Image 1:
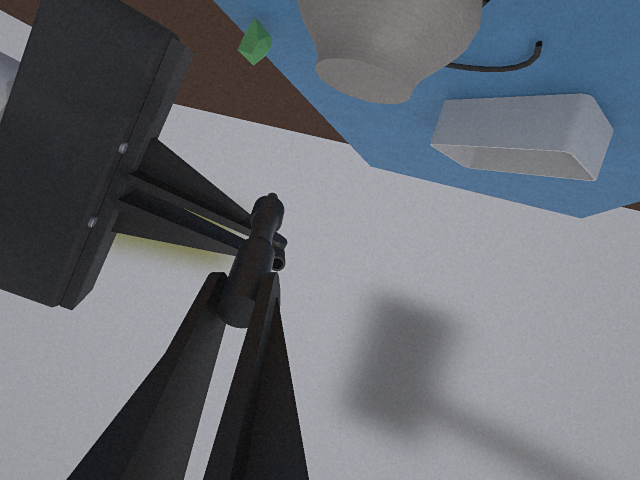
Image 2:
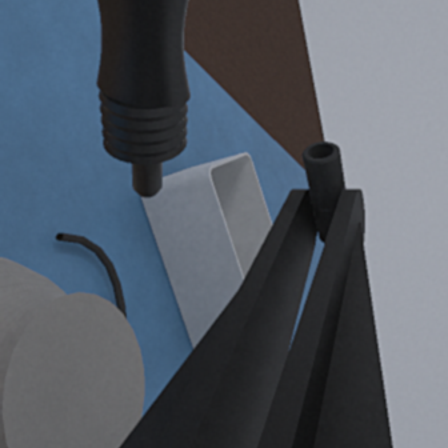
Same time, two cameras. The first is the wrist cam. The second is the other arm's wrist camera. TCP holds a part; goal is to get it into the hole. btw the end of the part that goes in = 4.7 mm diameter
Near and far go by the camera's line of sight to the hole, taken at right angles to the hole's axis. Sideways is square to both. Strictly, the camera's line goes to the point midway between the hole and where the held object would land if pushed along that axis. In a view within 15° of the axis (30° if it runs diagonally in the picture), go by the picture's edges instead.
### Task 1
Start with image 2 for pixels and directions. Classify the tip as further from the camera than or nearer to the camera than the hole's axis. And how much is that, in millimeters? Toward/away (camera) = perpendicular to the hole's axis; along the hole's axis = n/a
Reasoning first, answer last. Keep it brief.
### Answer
Image 2: tip at (147, 191), hole at (321, 151)
Image 1: tip at (272, 196), hole at (277, 263)
Let g be the gap along the axis, d the offset away from image 2's camera, and s the offset to the right in image 2
s ≈ -31.7 mm
In image 2 it looks -1.9 mm out along the axis: 0.82 g + 0.56 d + 0.1 s = -1.9
In image 1 it looks -1.2 mm across the axis (right is positive): 1.0 d - 0.01 s = -1.2
Solving: g = 2.6 mm, d = -1.5 mm
Final answer: nearer, 1.5 mm
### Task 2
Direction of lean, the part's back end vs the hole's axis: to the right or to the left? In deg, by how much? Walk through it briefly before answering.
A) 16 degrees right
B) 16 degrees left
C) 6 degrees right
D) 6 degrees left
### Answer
Tip at (147, 191)
30 mm back along its center line: (143, 40)
If it were straight, that would be at (77, 32)
The difference has a component of 63.7 px to the right
At about 7.82 px/mm, that's 63.7 / 7.82 = 8.1 mm
Its back end leans asin(8.1 / 30) = 16° that way, so its tip points to the left
Final answer: A
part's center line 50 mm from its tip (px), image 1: (251, 268)
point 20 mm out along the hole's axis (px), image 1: (277, 281)
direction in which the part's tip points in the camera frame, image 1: [0.03, -0.55, 0.83]
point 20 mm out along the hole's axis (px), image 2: (305, 62)
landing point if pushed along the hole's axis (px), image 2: (152, 203)
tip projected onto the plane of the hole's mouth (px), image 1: (273, 194)
